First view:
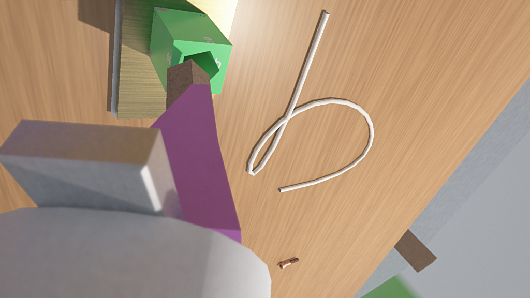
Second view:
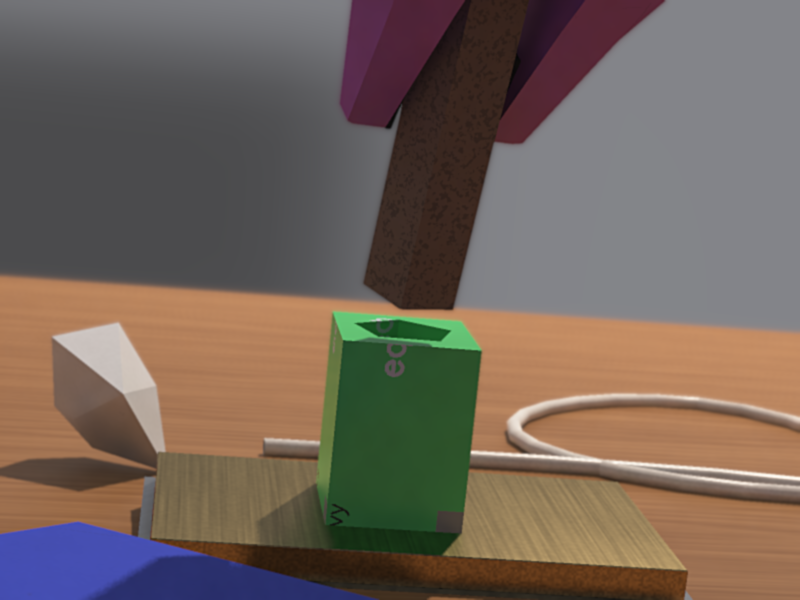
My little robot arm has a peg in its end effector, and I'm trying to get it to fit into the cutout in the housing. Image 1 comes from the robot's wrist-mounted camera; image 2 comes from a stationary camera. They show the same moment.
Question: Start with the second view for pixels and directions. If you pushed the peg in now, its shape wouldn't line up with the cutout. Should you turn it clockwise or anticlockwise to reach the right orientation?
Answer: Turn it clockwise.
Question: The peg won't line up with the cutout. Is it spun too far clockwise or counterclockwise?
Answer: It's spun 19° too far counterclockwise.
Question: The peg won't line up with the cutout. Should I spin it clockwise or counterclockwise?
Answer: Spin it 19° clockwise.
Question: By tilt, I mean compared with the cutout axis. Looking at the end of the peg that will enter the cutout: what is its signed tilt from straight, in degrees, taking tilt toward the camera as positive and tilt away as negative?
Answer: -14°
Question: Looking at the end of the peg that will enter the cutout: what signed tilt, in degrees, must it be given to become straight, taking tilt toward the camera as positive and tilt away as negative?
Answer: 14°
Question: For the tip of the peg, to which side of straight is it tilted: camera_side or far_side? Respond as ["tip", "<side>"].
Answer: ["tip", "far_side"]
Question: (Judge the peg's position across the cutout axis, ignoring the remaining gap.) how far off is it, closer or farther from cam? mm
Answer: closer, 7.0 mm
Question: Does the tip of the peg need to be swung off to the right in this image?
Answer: Yes.
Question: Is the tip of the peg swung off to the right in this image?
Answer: No.
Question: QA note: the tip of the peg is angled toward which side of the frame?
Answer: Left
